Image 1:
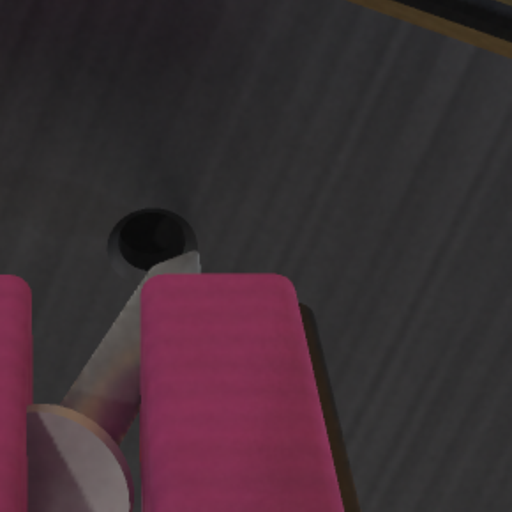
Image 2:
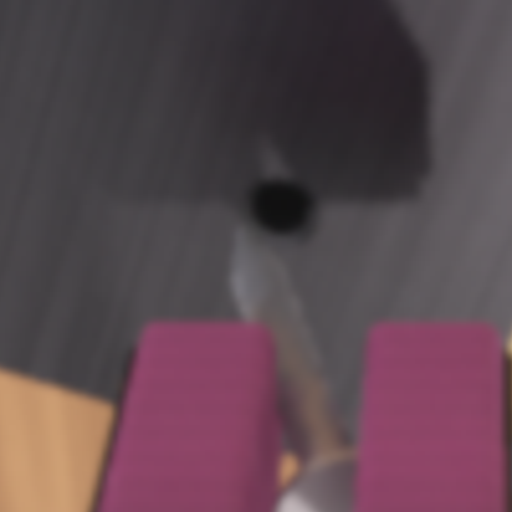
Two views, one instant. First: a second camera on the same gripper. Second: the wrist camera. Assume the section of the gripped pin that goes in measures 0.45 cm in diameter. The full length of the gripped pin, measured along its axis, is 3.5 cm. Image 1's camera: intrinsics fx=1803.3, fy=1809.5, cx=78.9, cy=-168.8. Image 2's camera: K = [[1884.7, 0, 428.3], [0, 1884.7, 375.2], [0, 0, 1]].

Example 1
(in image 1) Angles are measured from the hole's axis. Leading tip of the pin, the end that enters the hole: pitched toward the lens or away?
Away

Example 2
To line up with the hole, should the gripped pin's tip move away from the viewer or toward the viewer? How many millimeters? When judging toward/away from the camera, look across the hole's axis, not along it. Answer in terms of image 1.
0 mm

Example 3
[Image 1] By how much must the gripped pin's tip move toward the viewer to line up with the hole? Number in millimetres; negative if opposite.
0

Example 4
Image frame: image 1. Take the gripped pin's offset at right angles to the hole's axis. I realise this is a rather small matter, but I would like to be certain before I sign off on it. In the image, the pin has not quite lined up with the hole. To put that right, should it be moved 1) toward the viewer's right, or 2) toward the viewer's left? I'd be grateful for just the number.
2

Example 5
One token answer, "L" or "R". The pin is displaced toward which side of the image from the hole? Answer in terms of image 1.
R
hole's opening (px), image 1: (152, 248)
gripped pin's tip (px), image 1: (194, 254)
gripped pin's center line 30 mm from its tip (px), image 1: (76, 446)
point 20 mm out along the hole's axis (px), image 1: (163, 406)
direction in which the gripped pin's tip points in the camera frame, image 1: [0.31, -0.18, 0.94]
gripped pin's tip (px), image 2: (240, 229)
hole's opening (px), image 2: (279, 214)
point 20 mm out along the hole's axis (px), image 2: (257, 337)
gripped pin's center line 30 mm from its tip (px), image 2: (326, 460)
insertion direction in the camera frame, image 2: [0.02, -0.55, 0.83]
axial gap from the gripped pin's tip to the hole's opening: 2 mm
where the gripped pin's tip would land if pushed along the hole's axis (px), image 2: (242, 219)
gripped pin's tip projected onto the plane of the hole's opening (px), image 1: (193, 242)
